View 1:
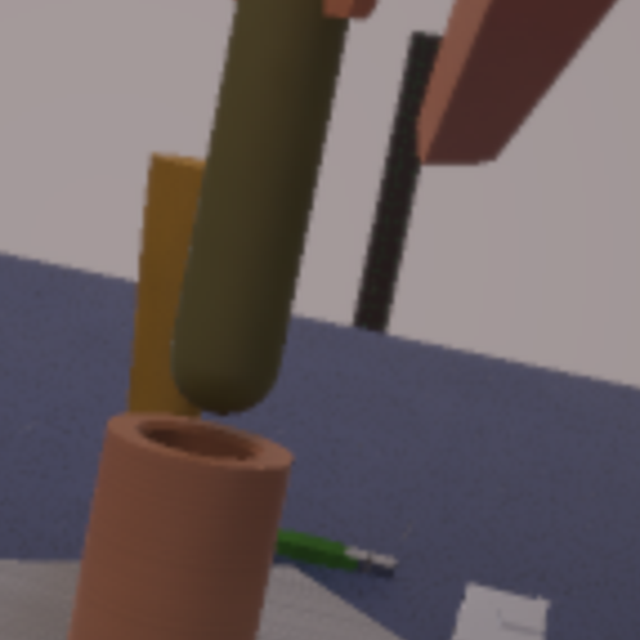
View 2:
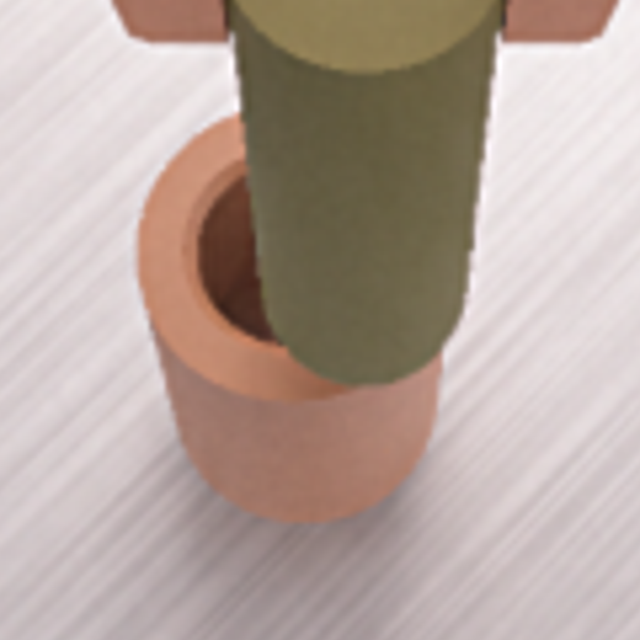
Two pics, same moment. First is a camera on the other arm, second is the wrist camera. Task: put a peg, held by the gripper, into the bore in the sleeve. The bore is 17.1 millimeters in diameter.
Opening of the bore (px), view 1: (200, 439)
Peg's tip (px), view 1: (214, 412)
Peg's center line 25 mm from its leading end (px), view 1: (246, 249)
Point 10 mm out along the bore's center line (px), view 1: (213, 373)
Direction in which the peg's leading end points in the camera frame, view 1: [-0.18, 0.97, 0.13]
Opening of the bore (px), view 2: (294, 248)
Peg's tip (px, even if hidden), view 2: (364, 314)
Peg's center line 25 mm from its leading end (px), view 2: (364, 212)
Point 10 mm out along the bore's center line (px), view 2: (291, 208)
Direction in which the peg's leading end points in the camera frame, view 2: [-0.01, 0.36, 0.93]
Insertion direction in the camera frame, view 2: [-0.01, 0.36, 0.93]
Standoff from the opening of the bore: 2.5 mm
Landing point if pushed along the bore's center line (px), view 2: (364, 323)
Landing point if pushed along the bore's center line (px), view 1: (211, 428)

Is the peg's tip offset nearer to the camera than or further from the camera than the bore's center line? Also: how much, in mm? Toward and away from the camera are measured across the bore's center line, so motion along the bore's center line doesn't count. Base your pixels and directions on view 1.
9.0 mm further

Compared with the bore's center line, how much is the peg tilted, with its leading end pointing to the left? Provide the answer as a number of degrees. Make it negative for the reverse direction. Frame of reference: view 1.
0

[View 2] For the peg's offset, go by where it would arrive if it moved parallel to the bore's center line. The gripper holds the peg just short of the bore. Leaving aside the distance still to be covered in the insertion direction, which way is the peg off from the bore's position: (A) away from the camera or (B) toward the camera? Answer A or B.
B

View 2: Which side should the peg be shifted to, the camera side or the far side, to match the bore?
The far side, 7.1 mm.

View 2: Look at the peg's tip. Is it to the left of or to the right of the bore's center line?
Right

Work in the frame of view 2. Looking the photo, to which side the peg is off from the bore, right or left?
Right
